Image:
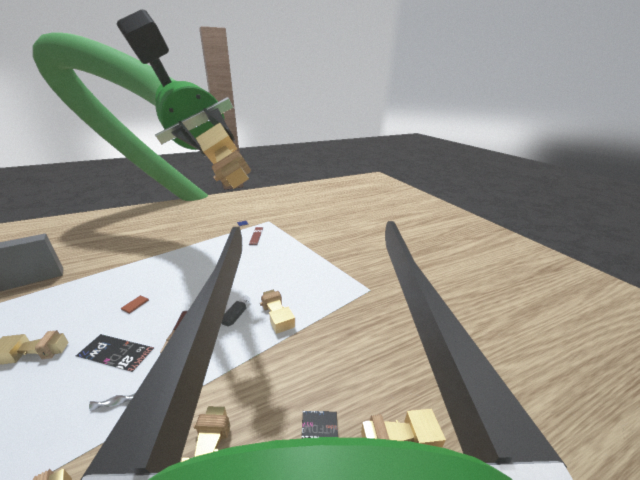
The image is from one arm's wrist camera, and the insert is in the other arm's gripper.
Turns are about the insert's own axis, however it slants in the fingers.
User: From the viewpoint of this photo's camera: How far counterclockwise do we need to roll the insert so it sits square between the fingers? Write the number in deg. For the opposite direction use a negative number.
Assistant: -8
